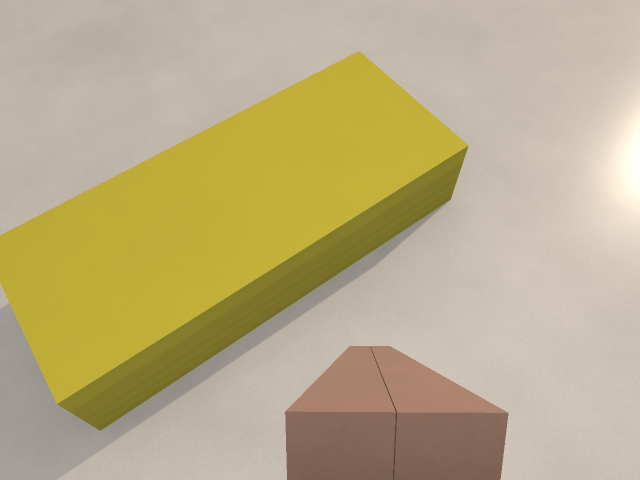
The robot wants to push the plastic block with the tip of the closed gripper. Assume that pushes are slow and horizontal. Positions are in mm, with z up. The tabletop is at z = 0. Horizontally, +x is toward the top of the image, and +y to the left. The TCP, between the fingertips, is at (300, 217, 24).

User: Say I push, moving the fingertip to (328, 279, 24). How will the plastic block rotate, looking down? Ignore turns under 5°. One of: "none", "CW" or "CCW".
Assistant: CW
